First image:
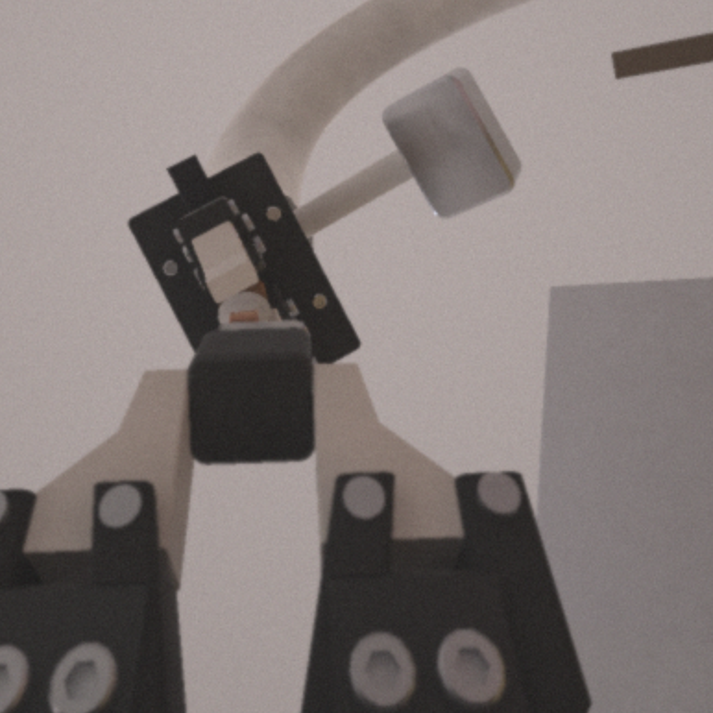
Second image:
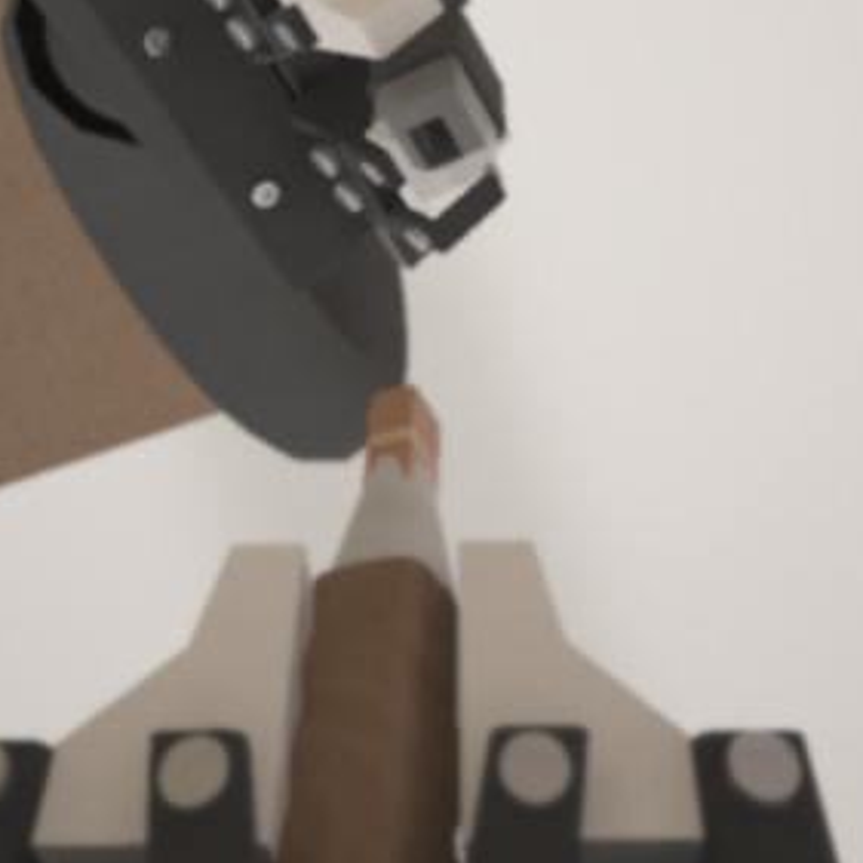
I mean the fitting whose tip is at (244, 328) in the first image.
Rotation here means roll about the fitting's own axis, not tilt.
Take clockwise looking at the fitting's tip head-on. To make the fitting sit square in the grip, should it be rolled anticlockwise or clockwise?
anticlockwise

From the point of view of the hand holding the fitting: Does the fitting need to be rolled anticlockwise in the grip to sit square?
no
